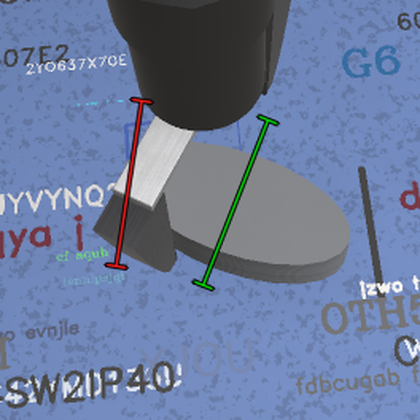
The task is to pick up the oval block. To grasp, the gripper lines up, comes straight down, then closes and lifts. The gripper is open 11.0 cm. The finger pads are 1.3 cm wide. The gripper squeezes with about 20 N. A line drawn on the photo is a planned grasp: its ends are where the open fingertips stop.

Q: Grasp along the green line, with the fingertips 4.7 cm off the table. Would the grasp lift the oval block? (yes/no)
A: no
